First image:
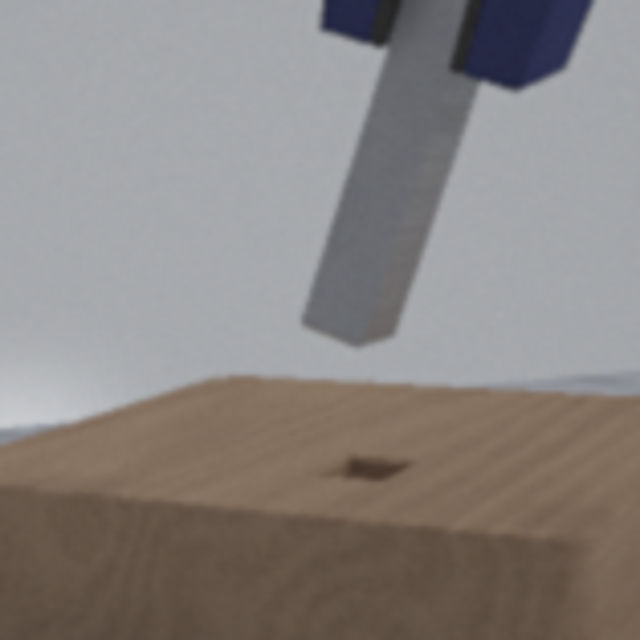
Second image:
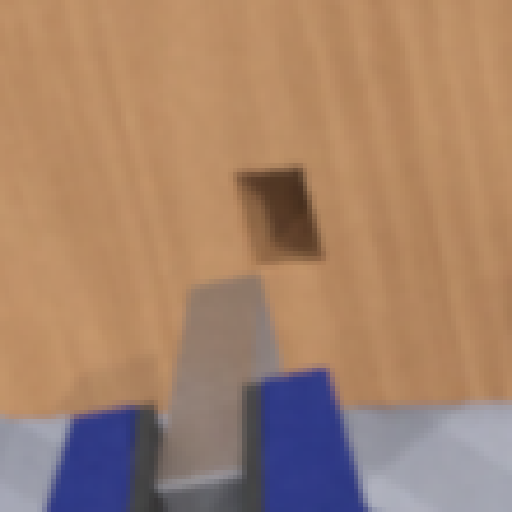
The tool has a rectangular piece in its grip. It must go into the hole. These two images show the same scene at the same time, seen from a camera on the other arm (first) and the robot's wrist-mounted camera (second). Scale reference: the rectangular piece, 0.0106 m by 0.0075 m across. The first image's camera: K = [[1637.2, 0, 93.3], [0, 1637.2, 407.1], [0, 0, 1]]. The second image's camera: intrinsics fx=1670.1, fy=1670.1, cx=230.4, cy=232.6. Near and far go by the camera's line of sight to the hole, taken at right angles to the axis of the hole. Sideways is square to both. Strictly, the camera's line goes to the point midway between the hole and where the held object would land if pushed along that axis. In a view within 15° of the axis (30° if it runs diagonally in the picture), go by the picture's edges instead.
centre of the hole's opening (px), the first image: (364, 467)
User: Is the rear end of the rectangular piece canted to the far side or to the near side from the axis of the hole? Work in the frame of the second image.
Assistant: near side
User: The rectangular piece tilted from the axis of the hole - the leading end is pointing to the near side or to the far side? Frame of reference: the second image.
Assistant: far side
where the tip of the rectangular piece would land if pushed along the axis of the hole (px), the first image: (348, 475)
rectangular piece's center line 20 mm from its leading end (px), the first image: (403, 162)
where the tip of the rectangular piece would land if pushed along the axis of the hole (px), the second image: (287, 258)
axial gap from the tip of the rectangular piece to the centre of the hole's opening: 0.0164 m
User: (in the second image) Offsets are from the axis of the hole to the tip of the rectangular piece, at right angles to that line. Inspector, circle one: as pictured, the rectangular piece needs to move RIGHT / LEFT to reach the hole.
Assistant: Left
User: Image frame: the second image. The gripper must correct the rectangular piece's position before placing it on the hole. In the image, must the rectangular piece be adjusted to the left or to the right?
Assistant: To the left
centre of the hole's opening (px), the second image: (277, 219)
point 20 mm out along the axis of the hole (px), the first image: (363, 296)
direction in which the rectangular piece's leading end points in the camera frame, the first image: [-0.26, 0.91, 0.31]
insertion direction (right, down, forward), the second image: [0.36, -0.40, 0.84]
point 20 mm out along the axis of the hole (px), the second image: (213, 296)
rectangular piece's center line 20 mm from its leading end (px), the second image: (228, 407)
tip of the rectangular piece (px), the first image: (347, 332)
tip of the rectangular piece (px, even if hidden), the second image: (236, 323)
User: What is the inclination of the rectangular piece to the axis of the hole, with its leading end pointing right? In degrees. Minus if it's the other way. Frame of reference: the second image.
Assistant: -12.0
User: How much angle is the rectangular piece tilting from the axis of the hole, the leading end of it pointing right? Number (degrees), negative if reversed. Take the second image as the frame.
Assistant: -12.0
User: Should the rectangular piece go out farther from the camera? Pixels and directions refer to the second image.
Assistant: No
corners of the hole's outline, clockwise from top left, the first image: (311, 474), (348, 455), (415, 461), (380, 480)
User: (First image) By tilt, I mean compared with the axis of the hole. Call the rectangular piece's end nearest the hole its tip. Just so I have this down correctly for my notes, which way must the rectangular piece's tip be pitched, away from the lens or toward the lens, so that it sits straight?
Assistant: Toward
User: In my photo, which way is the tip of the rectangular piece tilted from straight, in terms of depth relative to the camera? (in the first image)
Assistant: Away from the camera
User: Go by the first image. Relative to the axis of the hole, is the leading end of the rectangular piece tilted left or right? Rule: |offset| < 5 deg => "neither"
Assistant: left
